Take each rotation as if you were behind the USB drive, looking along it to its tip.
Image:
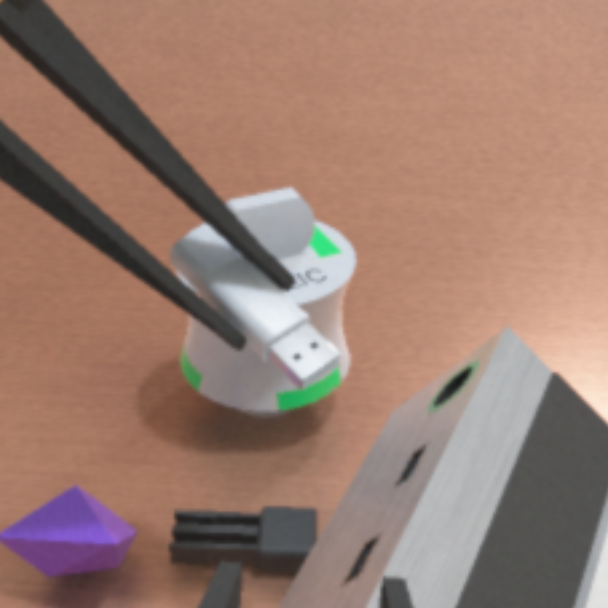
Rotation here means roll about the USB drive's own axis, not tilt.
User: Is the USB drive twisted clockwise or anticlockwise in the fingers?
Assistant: anticlockwise
